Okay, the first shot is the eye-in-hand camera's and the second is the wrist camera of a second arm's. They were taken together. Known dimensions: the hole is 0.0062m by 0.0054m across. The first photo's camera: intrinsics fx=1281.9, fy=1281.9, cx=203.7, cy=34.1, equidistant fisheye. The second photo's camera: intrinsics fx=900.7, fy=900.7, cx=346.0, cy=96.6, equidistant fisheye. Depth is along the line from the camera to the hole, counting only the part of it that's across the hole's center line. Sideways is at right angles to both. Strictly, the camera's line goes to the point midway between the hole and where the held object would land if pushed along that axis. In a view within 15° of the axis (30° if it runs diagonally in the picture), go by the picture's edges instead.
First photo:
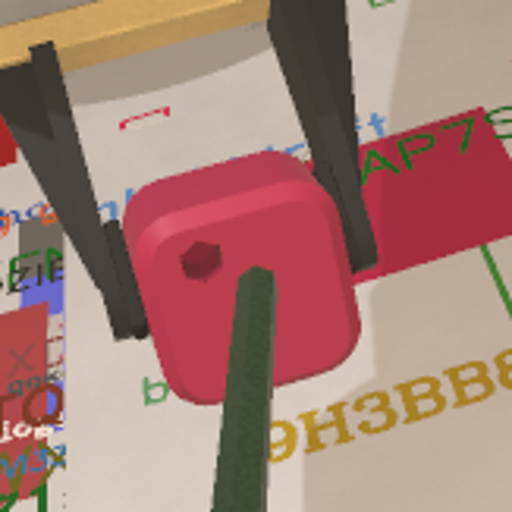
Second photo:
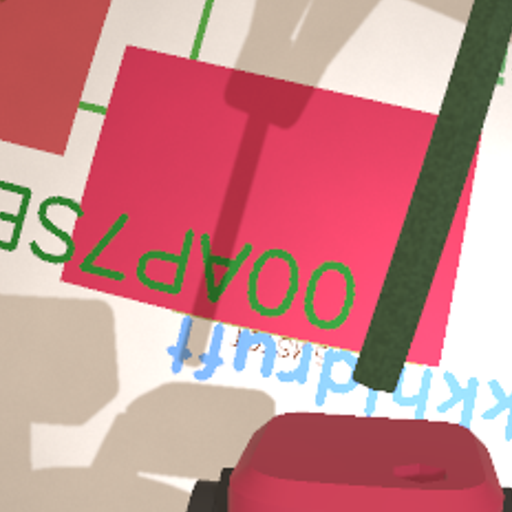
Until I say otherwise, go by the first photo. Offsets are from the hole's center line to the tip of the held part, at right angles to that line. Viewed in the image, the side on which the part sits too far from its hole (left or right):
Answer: Right
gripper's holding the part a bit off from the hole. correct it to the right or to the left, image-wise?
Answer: to the left
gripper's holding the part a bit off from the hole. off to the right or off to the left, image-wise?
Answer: to the right
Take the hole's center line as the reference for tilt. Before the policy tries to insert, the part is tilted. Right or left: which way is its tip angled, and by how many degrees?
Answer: Right, 14 degrees
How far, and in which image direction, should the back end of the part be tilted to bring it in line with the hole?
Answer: 14° to the right
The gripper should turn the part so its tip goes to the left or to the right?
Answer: So the tip goes to the left.
